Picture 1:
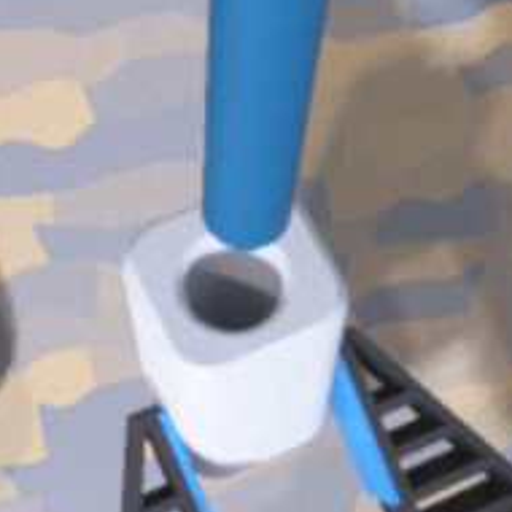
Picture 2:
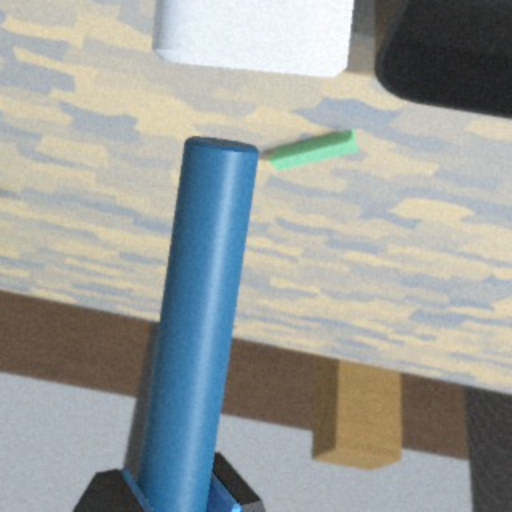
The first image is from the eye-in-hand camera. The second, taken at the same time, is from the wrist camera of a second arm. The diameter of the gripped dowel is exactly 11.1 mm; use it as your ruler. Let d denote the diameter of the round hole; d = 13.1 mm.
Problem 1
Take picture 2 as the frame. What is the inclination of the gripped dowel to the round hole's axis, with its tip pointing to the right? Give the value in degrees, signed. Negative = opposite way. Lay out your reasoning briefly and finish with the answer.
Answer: Tip at (222, 142)
50 mm back along its center line: (175, 466)
If it were straight, that would be at (192, 466)
The difference has a component of 16.6 px to the left
At about 6.57 px/mm, that's 16.6 / 6.57 = 2.5 mm
Its back end leans asin(2.5 / 50) = 3° that way, so its tip points to the right
Answer: +3
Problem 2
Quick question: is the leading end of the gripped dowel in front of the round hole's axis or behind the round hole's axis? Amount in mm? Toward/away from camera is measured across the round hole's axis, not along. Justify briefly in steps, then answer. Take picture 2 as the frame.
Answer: Picture 2: tip at (222, 142), round hole at (251, 69)
Picture 1: tip at (246, 213), round hole at (233, 282)
Let g be the gap along the axis, d the offset away from picture 2's camera, and s the offset to the right in picture 2
s ≈ -3.2 mm
In picture 2 it looks 10.9 mm out along the axis: 1.0 g = 10.9
In picture 1 it looks 8.4 mm out along the axis: 0.44 g + 0.82 d - 0.36 s = 8.4
Solving: g = 10.9 mm, d = 3.0 mm
Answer: Behind, 3.0 mm
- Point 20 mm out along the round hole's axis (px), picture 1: (232, 204)
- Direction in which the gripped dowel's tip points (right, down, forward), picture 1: [-0.04, 0.36, 0.93]
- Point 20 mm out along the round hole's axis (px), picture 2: (238, 209)
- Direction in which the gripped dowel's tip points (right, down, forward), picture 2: [0.14, -0.99, -0.08]
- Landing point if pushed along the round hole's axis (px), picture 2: (229, 67)
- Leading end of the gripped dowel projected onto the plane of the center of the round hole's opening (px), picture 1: (245, 254)
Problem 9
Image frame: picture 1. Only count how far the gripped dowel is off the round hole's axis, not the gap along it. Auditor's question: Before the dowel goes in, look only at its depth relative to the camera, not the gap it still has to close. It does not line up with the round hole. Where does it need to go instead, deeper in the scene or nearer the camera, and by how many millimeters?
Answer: Nearer the camera, 4.0 mm
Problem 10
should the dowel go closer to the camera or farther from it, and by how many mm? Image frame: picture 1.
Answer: closer to the camera, 4.0 mm
